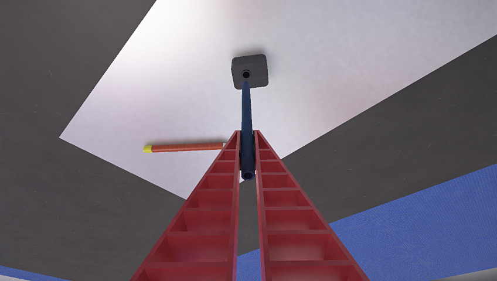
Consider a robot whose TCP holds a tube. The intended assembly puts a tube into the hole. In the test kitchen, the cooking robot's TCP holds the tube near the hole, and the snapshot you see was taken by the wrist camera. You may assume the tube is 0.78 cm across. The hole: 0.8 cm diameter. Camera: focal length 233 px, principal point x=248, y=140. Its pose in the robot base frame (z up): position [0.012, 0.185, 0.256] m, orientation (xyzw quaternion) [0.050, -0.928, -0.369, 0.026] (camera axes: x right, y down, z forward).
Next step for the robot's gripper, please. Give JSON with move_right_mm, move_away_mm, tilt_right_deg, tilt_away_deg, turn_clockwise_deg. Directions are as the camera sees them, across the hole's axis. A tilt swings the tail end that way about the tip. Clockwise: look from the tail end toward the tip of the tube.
{"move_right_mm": 0.5, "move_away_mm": 4.9, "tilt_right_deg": 0, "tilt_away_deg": 7, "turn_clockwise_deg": 0}
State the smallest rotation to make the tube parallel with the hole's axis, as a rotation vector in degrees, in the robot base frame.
[-7, 0, 0]
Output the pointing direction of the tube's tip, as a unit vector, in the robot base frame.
[-0.01, 0.13, -0.99]
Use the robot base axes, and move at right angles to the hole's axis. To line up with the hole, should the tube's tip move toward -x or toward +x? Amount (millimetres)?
-x, 1.0 mm
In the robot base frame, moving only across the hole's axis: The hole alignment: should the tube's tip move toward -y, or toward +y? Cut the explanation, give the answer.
+y
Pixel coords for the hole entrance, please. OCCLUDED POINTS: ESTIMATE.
x=246, y=74
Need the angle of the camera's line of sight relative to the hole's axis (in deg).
28 degrees
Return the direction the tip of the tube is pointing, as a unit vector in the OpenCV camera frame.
[-0.02, -0.59, 0.81]
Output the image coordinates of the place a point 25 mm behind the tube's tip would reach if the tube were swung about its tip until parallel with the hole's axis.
x=246, y=98
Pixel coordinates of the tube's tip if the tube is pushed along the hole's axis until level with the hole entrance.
x=245, y=70
